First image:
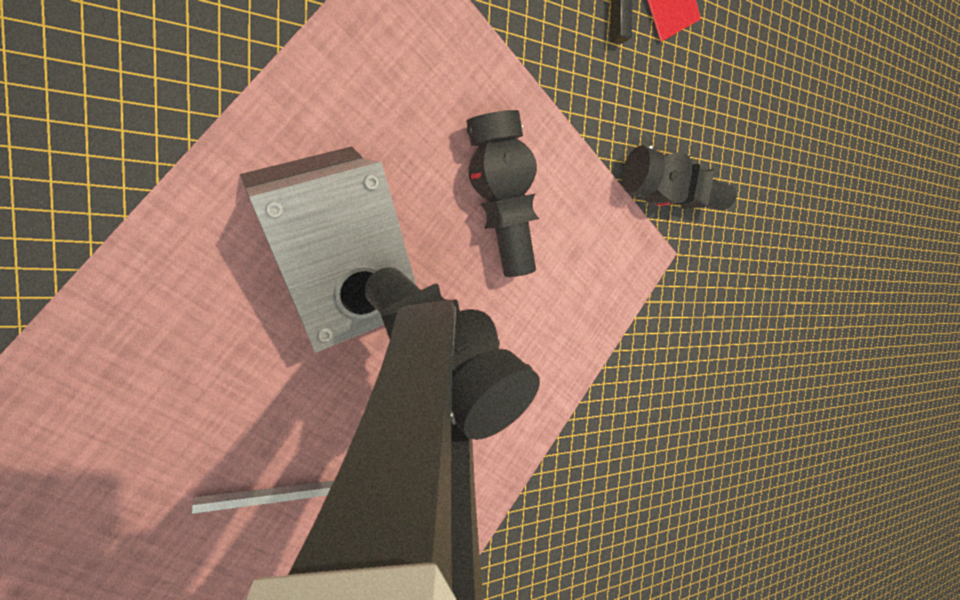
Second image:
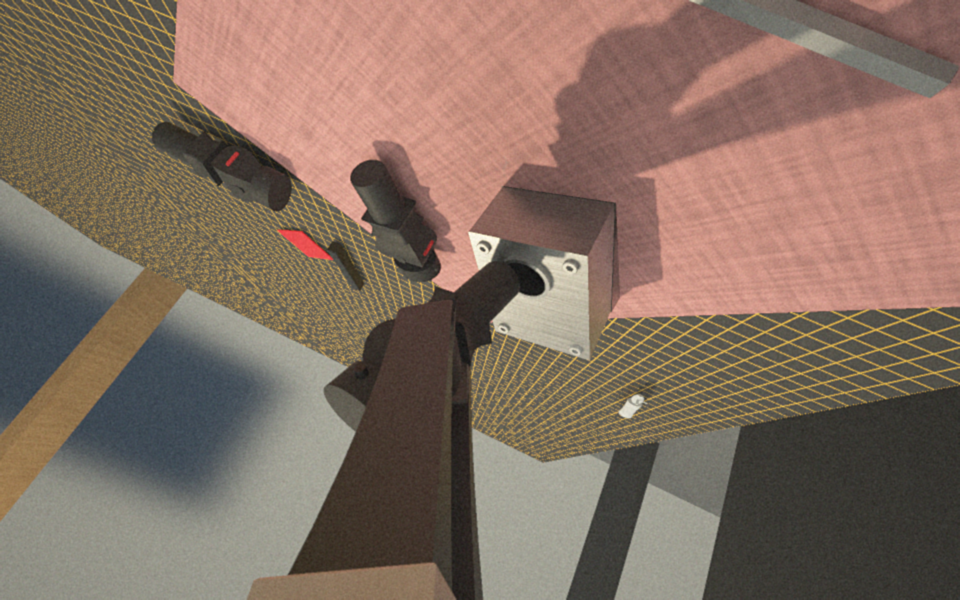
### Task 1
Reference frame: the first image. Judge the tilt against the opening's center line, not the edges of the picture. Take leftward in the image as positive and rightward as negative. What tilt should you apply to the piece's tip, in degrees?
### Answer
-7.9°

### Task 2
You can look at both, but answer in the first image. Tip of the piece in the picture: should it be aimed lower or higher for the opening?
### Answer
lower

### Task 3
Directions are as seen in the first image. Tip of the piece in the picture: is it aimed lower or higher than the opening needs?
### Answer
higher

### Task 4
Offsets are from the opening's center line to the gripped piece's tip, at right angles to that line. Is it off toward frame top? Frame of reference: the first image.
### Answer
Yes

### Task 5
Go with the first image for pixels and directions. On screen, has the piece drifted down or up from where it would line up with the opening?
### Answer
Up

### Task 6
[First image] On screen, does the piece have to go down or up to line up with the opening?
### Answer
Down

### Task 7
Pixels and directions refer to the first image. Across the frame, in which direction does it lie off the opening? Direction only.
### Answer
right
